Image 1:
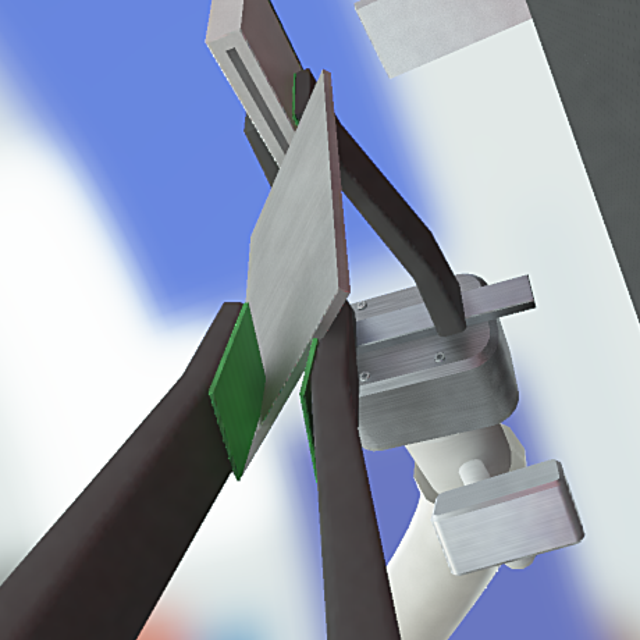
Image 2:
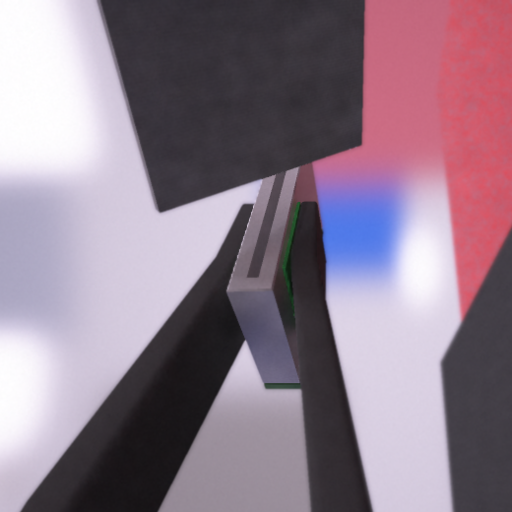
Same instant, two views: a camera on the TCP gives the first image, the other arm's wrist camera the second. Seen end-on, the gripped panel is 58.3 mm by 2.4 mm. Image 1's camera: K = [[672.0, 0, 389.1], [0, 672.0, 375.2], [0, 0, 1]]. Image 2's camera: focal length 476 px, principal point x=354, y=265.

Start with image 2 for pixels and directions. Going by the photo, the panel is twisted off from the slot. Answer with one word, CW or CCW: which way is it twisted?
CW
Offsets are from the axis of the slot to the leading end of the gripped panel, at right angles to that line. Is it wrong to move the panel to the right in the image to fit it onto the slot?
Yes
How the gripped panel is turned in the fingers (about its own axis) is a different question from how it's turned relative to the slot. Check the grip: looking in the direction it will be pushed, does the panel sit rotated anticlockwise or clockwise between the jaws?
It sits rotated clockwise between the jaws.
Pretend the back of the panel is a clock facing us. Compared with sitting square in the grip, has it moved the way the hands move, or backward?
It has moved the way the hands move, 31°.
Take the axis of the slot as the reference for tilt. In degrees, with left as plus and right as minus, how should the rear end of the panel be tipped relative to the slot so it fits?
+7°
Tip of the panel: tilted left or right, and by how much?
Left by 7°
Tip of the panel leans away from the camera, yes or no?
No
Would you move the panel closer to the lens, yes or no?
No
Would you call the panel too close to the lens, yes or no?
Yes
